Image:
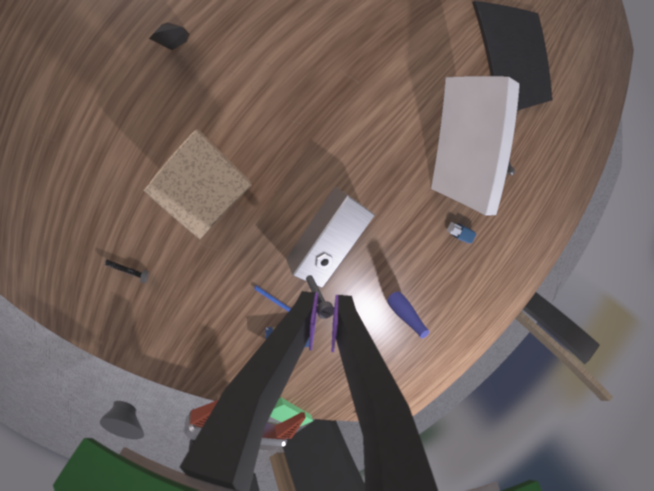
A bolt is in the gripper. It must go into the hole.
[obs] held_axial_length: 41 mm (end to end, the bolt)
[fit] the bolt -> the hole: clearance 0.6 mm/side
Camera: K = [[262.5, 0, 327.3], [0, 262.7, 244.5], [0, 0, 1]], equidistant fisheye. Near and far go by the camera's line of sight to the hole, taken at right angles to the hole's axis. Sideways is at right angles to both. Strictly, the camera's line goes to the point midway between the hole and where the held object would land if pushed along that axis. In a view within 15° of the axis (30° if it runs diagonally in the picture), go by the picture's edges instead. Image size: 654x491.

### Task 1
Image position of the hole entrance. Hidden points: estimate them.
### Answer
[324, 262]

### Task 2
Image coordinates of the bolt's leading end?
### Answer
[309, 277]

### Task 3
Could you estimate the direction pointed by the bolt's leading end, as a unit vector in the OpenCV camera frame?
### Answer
[-0.33, -0.45, 0.83]

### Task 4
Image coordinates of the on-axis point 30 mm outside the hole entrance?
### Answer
[338, 284]

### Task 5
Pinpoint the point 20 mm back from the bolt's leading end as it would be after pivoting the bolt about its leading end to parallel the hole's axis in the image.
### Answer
[317, 293]

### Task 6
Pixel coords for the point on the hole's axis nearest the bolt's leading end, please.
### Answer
[328, 268]

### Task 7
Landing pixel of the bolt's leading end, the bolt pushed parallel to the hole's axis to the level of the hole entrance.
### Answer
[306, 272]

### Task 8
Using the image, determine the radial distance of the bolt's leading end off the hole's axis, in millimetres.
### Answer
16.3
